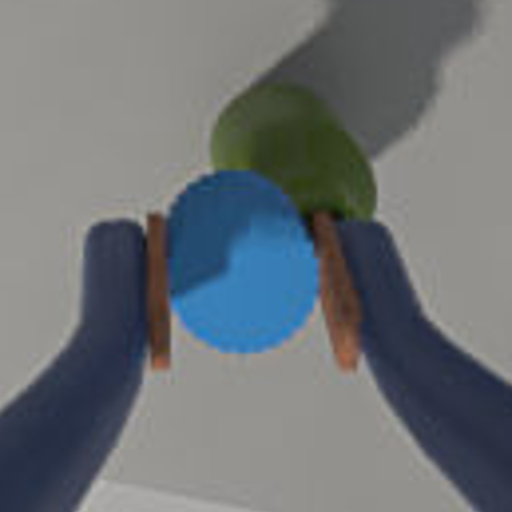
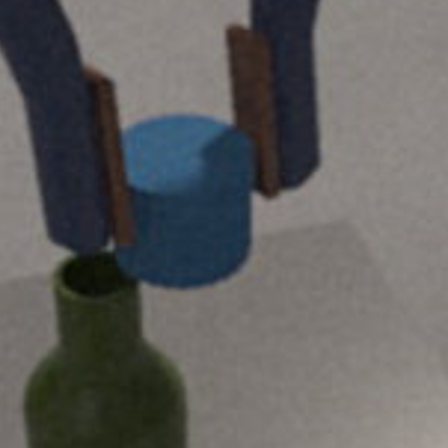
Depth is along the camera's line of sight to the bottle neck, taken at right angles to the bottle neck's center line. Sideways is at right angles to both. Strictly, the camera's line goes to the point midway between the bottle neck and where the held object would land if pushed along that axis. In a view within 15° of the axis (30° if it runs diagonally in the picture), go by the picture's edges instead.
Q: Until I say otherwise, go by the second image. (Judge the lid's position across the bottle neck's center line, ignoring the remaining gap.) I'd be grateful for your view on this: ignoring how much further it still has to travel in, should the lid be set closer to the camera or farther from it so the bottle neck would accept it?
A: closer
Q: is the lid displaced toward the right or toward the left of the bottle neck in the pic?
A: toward the right
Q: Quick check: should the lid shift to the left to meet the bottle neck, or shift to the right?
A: It should shift to the left.
